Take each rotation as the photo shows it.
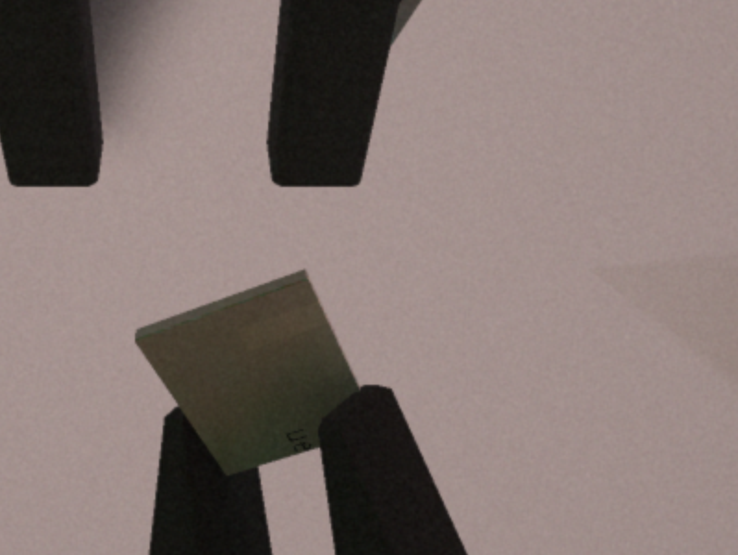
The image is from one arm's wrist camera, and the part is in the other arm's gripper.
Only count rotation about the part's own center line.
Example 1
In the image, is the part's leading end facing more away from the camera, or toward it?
toward
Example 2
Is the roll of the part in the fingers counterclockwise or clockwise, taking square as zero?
counterclockwise
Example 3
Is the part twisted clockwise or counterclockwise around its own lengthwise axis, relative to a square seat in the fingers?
counterclockwise
